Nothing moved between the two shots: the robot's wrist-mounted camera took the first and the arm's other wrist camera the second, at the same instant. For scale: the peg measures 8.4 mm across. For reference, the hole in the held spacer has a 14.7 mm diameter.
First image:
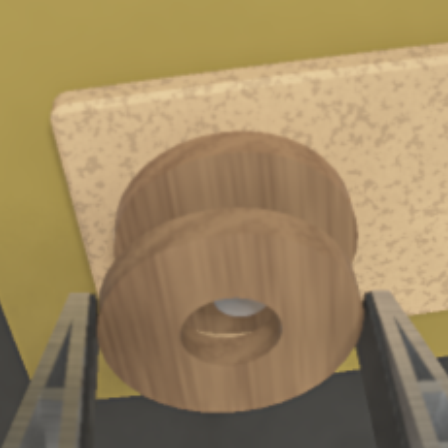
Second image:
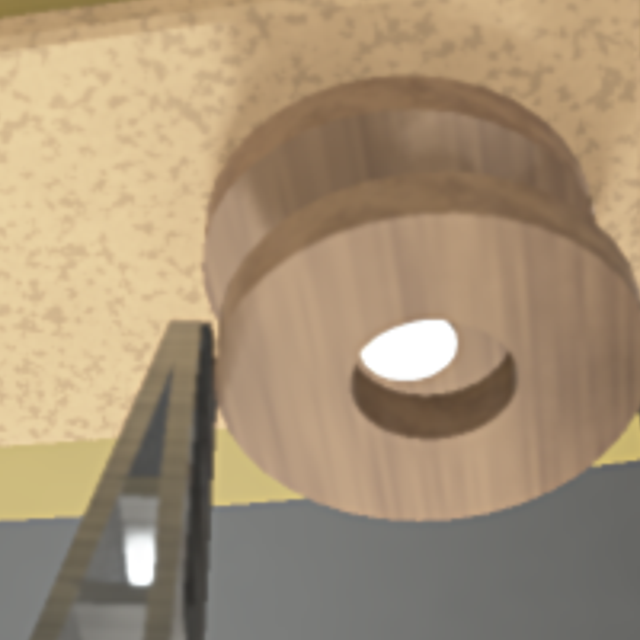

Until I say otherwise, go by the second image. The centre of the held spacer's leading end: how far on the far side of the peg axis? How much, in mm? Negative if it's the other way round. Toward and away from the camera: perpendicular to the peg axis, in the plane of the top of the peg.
-1.1
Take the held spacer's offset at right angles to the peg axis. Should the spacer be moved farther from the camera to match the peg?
Yes
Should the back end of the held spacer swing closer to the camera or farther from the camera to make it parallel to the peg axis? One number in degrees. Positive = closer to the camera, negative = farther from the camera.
-1
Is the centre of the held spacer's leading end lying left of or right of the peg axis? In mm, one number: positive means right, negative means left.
2.1
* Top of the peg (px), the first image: (242, 296)
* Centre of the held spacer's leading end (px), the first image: (228, 304)
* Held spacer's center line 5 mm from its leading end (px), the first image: (231, 329)
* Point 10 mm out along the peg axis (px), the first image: (248, 347)
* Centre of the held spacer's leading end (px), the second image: (430, 338)
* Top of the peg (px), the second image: (407, 345)
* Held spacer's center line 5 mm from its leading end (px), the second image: (434, 378)
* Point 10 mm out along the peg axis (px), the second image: (413, 428)
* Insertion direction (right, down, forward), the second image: [0.00, -0.57, 0.82]
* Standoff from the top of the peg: 0.4 mm
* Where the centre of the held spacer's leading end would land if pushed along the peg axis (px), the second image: (430, 335)
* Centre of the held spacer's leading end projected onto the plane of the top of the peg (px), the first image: (228, 303)
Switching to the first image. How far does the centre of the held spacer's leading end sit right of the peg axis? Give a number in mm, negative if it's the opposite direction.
-2.1
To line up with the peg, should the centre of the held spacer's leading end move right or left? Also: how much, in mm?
2.1 mm right
